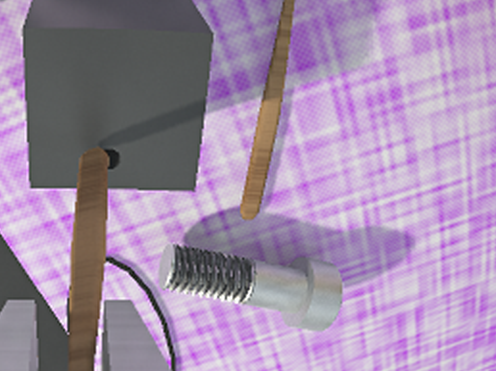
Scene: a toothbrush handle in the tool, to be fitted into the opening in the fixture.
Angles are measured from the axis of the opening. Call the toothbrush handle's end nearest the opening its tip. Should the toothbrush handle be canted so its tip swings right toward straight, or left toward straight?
Left
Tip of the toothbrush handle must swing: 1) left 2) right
1
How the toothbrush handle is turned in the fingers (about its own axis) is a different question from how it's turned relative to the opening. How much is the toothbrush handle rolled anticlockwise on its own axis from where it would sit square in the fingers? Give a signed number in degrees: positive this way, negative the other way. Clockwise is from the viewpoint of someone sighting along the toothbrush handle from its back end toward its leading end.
+18
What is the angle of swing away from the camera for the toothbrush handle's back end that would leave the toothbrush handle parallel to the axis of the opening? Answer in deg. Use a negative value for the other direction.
0
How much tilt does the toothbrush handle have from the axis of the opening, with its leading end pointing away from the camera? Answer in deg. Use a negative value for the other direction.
0
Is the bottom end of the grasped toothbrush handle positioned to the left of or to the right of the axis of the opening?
Left
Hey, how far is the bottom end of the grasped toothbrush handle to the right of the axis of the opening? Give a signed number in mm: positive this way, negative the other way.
-2.3
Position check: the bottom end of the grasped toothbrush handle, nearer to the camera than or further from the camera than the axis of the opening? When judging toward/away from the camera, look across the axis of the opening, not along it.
Nearer
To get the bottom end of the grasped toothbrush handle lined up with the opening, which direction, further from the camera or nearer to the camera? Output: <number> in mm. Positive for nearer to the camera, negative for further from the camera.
-3.7
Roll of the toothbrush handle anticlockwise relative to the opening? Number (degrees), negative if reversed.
+18
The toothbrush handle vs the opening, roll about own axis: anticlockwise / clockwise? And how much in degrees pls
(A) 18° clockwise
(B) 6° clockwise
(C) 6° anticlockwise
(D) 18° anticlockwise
D
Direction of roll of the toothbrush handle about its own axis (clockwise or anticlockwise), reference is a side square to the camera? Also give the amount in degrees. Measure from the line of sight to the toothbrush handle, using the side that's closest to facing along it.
20° anticlockwise
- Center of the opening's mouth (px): x=102, y=159
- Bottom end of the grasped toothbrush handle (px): x=94, y=152
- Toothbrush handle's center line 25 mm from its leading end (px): x=91, y=198
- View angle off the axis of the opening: 29°
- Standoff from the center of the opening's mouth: 2.5 mm
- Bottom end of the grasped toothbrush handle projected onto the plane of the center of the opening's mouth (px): x=94, y=148
